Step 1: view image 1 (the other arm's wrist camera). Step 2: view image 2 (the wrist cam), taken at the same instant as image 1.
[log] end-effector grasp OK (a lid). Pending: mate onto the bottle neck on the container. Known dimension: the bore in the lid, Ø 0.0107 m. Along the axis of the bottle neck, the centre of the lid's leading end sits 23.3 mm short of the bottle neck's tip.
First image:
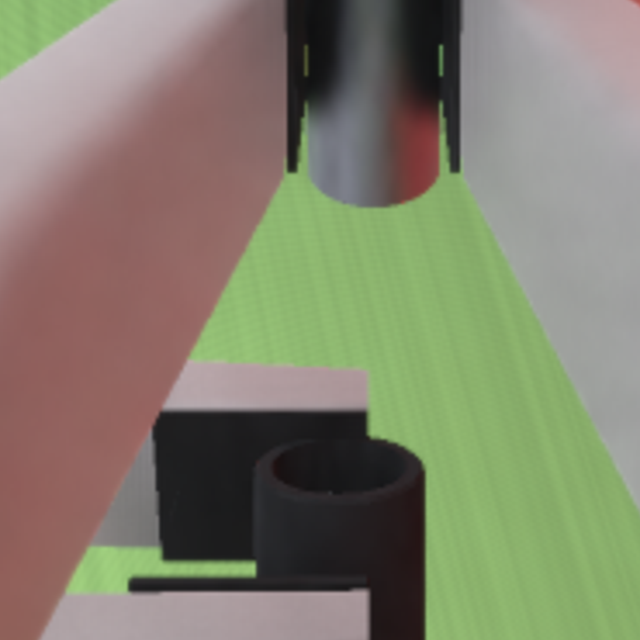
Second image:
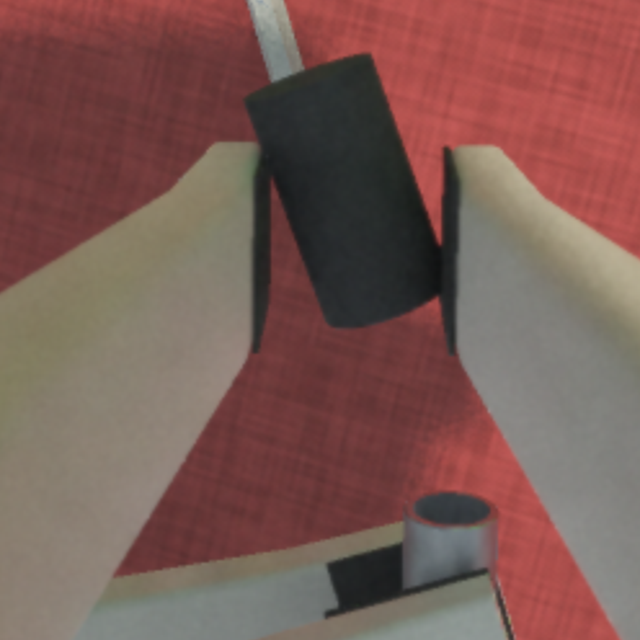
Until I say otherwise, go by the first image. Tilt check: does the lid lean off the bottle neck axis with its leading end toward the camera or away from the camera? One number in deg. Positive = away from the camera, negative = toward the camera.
20
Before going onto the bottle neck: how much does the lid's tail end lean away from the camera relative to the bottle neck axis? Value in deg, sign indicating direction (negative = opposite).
-20
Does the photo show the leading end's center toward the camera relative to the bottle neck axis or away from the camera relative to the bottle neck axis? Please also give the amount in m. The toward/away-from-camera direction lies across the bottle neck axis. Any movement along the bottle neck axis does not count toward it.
Toward, 0.0071 m
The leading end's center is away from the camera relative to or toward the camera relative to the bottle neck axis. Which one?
Toward
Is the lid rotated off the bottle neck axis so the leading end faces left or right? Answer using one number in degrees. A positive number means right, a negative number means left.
0
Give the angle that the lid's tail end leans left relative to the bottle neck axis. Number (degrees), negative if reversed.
0
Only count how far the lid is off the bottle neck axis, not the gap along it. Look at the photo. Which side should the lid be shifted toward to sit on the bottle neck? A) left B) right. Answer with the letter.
B
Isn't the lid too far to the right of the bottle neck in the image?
No
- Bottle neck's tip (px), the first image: [373, 170]
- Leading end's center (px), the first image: [339, 465]
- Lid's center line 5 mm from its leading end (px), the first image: [339, 525]
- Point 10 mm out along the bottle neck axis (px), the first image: [373, 274]
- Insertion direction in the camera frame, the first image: [0.00, -0.87, -0.49]
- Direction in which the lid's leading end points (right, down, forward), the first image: [-0.01, -0.99, -0.15]
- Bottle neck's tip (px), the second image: [451, 508]
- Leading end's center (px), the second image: [389, 301]
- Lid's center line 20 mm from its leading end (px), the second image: [321, 117]
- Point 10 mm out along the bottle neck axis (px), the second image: [454, 418]
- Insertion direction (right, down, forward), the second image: [-0.02, 0.98, 0.18]
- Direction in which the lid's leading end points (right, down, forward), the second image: [0.33, 0.93, 0.17]
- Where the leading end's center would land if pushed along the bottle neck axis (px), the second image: [384, 518]
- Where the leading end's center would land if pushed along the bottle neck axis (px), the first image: [336, 226]
